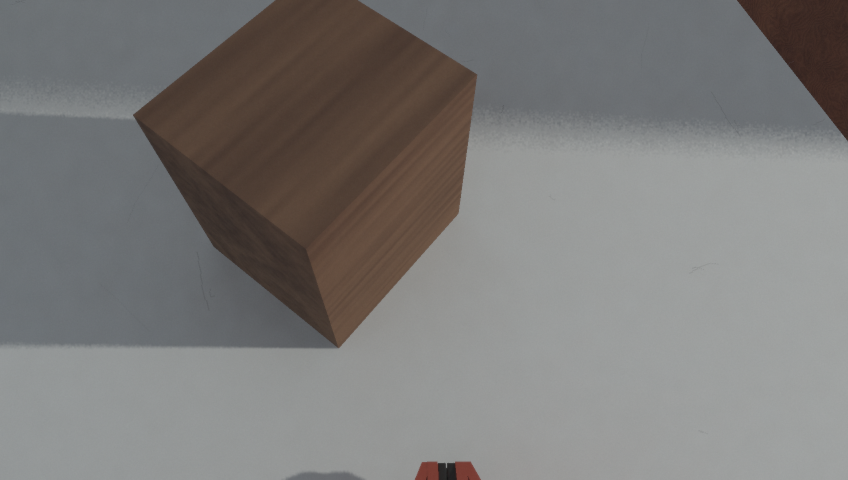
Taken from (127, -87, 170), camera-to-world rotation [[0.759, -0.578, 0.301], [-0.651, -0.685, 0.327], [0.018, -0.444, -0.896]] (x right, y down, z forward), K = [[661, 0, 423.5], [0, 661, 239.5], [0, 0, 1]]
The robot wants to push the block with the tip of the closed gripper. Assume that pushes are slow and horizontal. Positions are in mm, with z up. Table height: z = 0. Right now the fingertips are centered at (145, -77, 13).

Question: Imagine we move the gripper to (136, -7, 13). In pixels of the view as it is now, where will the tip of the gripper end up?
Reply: (238, 276)

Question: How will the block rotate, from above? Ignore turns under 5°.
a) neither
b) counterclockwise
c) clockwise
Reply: a

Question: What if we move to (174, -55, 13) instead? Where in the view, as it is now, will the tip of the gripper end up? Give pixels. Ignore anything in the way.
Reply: (475, 321)
